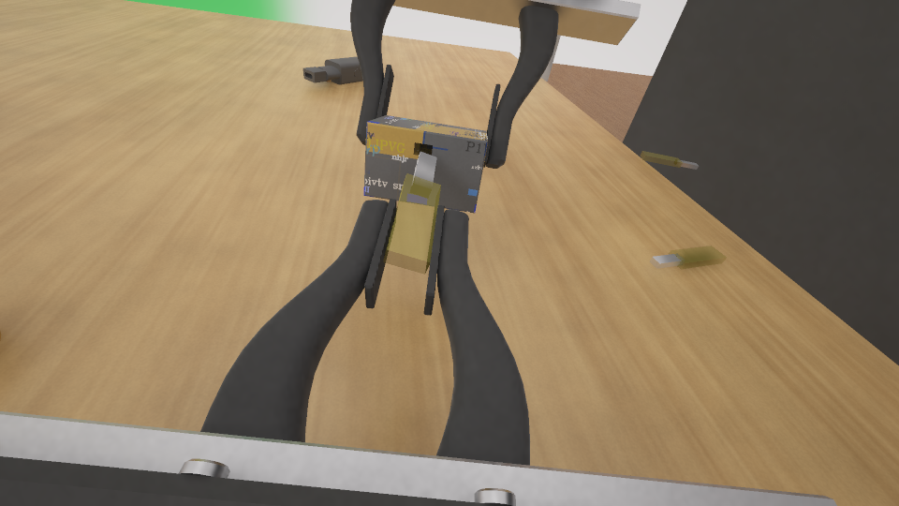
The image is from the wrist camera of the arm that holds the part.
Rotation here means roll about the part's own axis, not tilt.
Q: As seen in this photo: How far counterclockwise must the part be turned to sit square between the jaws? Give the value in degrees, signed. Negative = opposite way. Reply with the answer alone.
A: 14
